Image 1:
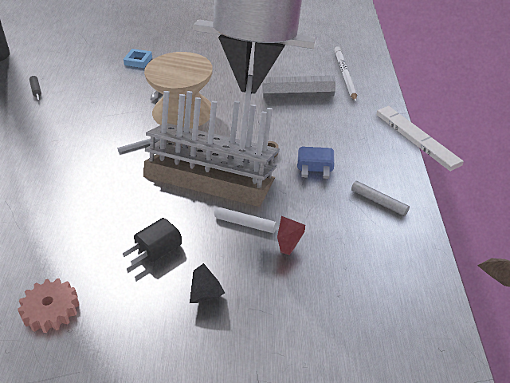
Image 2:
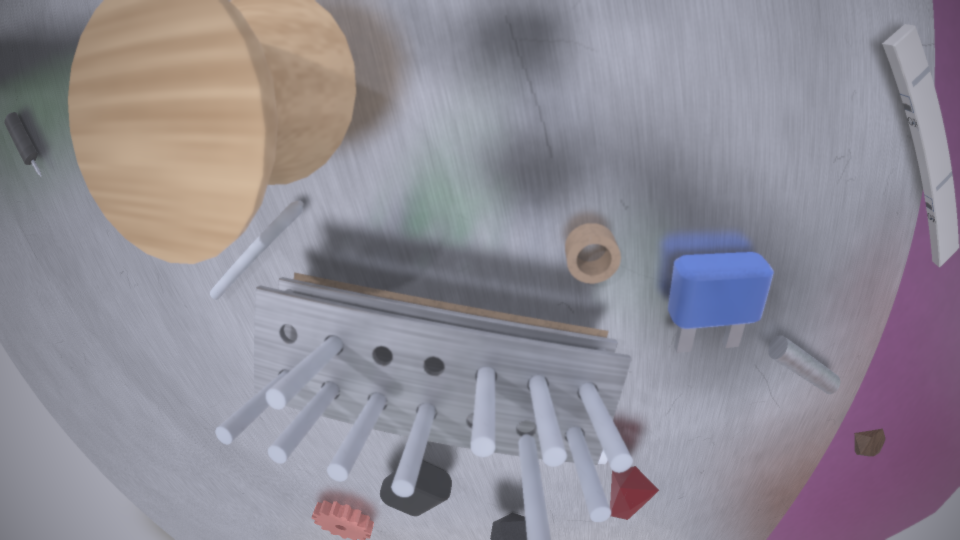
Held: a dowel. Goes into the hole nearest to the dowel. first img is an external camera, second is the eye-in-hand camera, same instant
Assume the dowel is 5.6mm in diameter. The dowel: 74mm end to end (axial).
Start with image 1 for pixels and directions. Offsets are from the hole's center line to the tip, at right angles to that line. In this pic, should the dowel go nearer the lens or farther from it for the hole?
Farther

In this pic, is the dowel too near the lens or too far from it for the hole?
Too near
